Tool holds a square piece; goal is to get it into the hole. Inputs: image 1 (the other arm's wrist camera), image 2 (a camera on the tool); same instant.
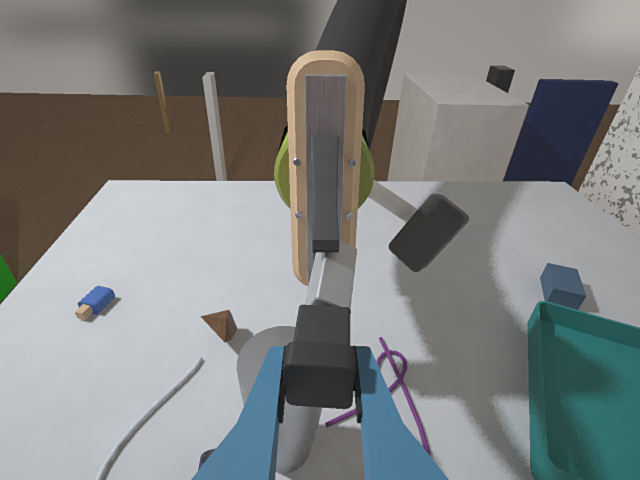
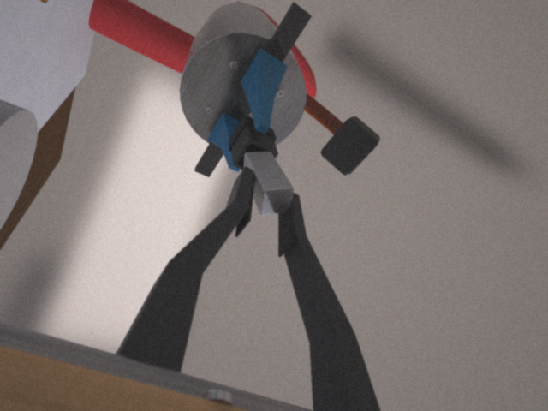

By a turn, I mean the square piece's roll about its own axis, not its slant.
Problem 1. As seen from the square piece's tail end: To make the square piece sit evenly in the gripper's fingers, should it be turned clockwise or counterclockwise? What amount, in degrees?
28° clockwise
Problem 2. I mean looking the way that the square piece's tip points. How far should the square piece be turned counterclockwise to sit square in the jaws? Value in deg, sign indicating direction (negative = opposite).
-28
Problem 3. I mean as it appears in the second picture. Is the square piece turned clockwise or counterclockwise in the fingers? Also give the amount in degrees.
28° counterclockwise
